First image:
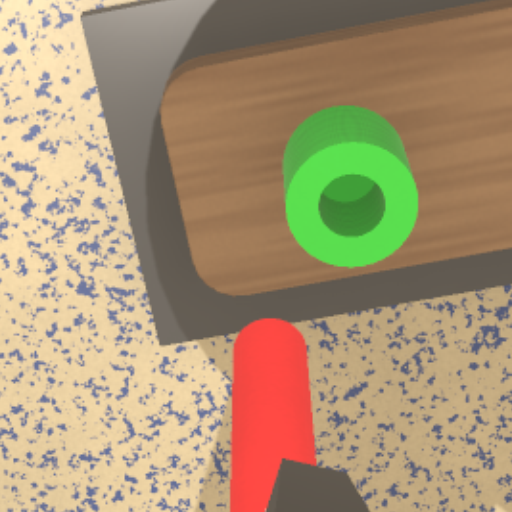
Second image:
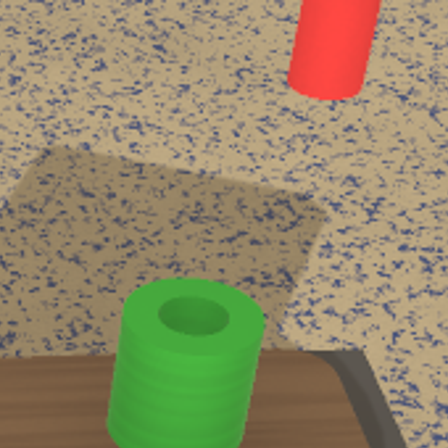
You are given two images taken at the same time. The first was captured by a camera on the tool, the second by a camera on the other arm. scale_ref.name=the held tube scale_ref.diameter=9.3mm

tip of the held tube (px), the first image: (270, 351)
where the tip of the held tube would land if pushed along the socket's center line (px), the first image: (267, 262)
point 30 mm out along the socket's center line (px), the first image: (367, 289)
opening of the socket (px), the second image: (193, 315)
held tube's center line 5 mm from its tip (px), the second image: (332, 44)
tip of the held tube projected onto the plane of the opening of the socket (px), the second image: (282, 286)
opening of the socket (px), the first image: (351, 205)

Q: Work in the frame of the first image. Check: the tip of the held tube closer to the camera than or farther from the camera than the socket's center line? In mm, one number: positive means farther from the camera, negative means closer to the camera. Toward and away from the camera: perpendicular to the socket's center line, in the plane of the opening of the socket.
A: +7

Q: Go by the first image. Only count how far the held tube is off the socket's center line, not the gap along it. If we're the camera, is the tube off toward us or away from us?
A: away from us
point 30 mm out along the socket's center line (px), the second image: (230, 106)
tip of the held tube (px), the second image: (324, 82)
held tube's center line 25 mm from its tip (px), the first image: (273, 450)
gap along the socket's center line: 29 mm

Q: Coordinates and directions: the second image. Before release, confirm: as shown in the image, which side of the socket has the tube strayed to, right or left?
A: Right

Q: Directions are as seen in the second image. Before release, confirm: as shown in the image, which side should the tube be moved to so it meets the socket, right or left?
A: Left
